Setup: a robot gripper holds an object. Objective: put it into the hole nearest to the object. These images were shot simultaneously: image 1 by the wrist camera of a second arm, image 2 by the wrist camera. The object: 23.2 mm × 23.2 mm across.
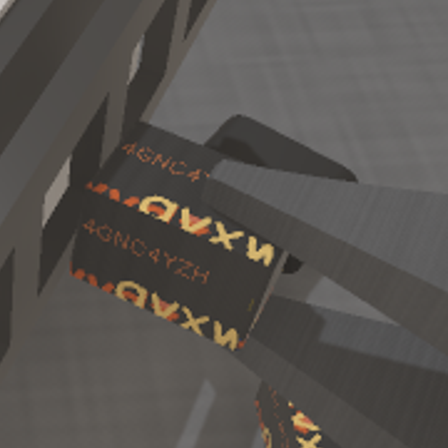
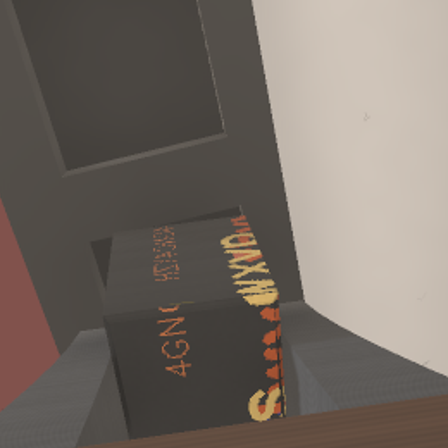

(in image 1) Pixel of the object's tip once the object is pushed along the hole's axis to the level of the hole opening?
(80, 188)
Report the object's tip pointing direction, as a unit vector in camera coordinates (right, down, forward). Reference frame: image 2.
[-0.10, -0.50, 0.86]
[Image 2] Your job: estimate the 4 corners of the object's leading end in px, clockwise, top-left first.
(119, 235), (239, 218), (249, 327), (139, 342)
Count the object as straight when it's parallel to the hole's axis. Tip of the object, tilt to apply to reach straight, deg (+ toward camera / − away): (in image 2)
-3°
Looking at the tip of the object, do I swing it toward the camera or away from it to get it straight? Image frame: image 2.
Away
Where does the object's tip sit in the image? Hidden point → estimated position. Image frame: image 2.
(187, 283)
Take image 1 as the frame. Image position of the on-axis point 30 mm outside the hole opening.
(223, 250)
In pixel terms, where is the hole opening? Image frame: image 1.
(72, 196)
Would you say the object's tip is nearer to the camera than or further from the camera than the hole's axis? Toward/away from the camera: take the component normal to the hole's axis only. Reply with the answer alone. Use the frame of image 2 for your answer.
Nearer
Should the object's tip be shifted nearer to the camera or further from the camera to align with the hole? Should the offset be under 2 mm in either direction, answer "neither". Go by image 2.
Further
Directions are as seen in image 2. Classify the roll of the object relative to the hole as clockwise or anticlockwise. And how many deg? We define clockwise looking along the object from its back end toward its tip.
6° clockwise
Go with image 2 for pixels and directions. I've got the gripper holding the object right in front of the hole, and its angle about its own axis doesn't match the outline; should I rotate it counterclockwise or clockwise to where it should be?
Rotate it 6° counterclockwise.
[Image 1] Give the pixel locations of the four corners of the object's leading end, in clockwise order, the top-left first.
(133, 124), (114, 204), (69, 267), (85, 187)
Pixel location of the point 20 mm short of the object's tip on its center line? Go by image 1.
(196, 237)
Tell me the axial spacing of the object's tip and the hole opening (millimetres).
4.3
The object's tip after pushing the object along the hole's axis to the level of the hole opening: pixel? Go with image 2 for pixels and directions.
(187, 275)
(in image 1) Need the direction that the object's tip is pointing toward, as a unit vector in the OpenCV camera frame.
[-0.87, -0.40, 0.30]
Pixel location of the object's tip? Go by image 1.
(101, 196)
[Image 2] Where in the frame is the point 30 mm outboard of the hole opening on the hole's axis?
(182, 367)
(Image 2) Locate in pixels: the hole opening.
(181, 299)
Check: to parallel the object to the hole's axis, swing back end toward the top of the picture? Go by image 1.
Yes
